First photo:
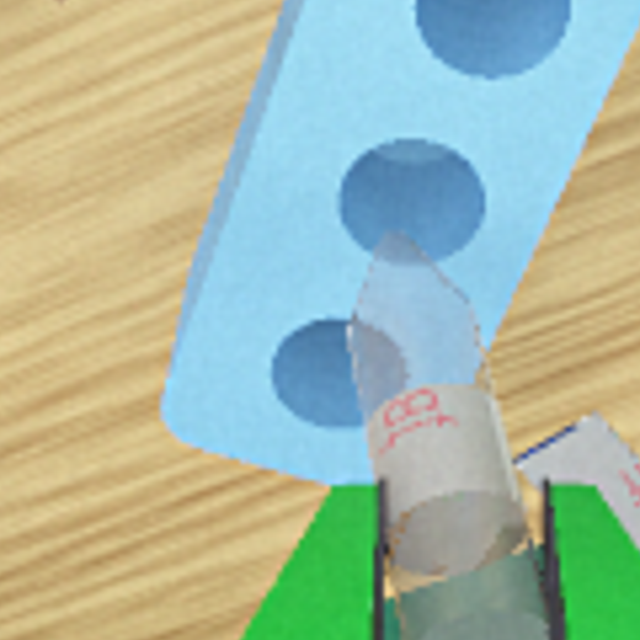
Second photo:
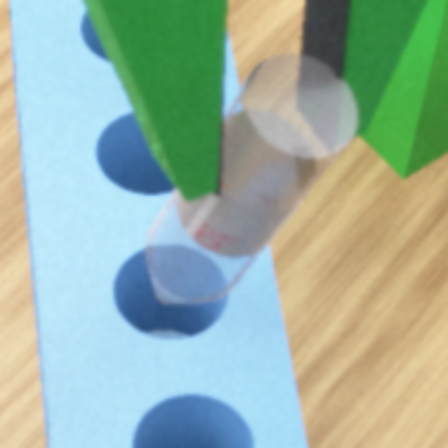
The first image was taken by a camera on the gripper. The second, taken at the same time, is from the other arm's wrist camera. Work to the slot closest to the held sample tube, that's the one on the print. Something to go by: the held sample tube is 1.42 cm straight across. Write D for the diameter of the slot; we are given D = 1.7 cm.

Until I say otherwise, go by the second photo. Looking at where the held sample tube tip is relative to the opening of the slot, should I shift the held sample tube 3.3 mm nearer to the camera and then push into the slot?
No. That move goes the wrong way. Swing the held sample tube's tail end 15.4° to the left and 7.6° further from the camera, pivoting on its tip. Move the held sample tube 3.3 mm further from the camera. Then guide it straight in.
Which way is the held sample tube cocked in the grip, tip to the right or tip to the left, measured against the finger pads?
Left
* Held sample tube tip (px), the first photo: [393, 242]
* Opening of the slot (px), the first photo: [411, 202]
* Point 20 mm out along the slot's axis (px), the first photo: [410, 299]
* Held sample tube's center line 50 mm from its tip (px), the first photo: [474, 618]
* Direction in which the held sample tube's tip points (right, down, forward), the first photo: [-0.17, -0.70, 0.69]
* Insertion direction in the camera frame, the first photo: [0.00, -0.52, 0.86]
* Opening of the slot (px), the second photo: [170, 290]
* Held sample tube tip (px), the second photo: [167, 293]
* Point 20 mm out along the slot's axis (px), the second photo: [175, 209]
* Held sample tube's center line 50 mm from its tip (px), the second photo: [289, 121]
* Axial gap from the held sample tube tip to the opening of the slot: 4.3 mm
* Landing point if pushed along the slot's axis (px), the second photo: [166, 309]
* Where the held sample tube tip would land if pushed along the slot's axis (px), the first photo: [394, 222]
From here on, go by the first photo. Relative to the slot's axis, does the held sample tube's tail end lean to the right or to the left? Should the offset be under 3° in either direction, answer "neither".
Right
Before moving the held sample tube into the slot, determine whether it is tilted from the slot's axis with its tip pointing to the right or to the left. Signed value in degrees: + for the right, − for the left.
-9.9
